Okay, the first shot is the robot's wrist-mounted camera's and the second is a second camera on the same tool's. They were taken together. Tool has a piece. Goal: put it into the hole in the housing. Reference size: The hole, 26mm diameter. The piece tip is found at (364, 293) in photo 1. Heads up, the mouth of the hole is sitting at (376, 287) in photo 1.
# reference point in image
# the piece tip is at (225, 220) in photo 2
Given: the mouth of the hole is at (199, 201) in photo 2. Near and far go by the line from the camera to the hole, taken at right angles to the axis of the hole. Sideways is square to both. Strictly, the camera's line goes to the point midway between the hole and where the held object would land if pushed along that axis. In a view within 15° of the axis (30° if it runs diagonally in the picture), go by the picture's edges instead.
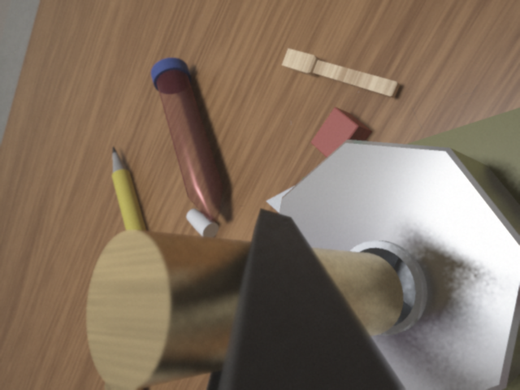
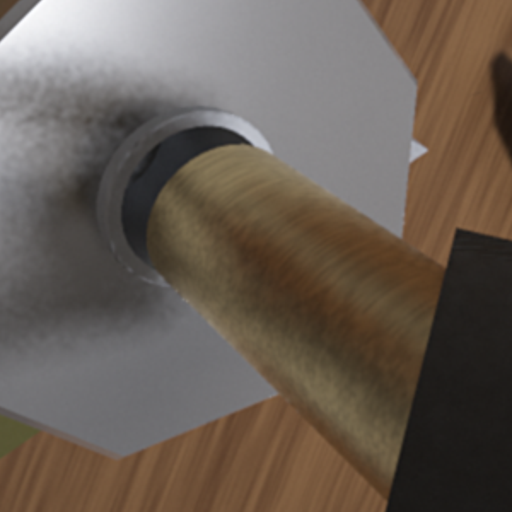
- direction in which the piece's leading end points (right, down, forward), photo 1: [0.66, 0.16, 0.73]
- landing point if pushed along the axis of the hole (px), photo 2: (193, 198)
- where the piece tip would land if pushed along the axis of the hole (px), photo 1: (379, 290)
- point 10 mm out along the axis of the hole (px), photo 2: (231, 222)

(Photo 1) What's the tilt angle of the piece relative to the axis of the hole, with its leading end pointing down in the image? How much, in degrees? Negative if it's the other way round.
3

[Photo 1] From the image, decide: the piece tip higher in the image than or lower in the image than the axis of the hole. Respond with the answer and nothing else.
lower

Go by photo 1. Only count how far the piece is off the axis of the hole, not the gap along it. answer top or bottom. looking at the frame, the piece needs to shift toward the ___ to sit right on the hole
top
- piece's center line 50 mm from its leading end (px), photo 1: (257, 299)

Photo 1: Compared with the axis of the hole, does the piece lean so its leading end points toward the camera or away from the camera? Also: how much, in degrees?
away, 3°

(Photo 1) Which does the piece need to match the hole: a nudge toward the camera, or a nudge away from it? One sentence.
It needs a nudge away from the camera.

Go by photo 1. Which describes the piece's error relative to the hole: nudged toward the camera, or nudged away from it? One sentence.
It's nudged toward the camera.
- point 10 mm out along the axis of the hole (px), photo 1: (361, 289)
